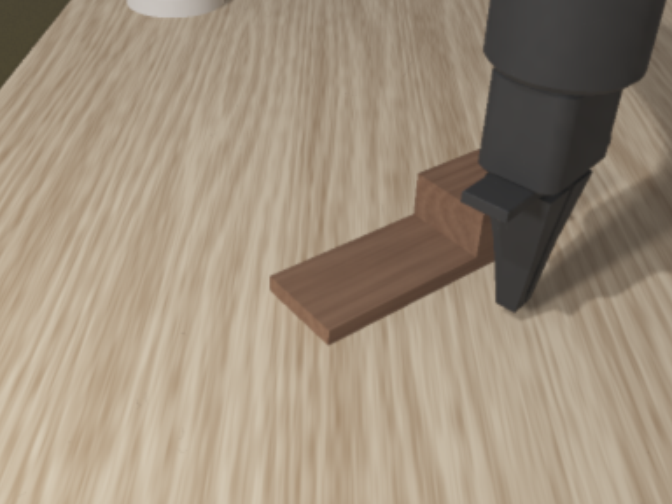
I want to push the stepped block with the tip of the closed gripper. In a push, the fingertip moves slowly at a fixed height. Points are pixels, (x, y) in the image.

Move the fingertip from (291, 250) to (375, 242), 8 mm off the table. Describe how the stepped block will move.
It slides, and turns counterclockwise by about 10° (seen from above).
